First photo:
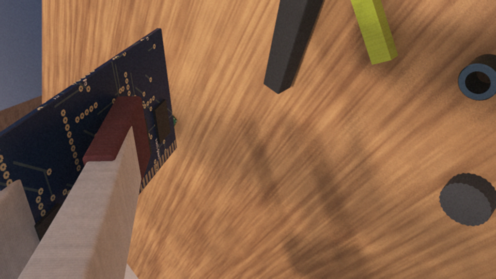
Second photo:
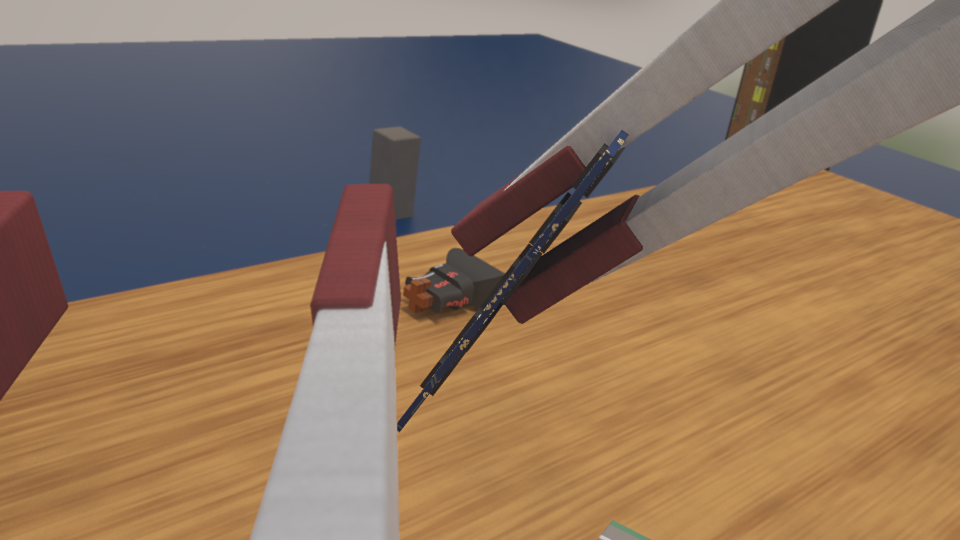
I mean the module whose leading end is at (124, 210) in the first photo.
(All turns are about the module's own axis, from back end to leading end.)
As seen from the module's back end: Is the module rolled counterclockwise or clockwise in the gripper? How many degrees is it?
Clockwise, 17 deg
